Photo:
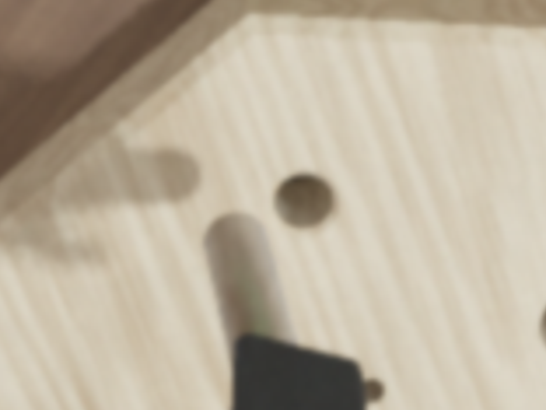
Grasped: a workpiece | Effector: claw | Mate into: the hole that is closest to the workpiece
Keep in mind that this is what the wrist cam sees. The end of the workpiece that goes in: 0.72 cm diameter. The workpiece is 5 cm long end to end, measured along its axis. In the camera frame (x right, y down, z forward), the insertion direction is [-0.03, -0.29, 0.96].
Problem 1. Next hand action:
Swing the workpiece's back end 4.7° to the left and 5.2° nearer to the camera, pivoting on its tip. Shift the workpiece 8.4 mm to the right and 4.2 mm further from the camera. Then slide it straight in.
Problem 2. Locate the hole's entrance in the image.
[303, 204]
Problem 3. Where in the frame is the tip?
[235, 239]
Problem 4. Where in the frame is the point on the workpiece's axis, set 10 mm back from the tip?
[247, 290]
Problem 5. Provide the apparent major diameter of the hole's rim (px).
62
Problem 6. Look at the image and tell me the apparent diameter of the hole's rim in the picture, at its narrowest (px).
56
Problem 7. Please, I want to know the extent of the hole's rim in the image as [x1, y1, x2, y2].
[272, 175, 334, 231]
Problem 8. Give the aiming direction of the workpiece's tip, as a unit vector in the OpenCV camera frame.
[-0.12, -0.37, 0.92]
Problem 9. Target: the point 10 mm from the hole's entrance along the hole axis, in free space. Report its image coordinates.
[310, 242]
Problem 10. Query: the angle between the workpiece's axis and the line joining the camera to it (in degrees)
32.6
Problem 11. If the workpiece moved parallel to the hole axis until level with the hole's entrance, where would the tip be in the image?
[229, 181]
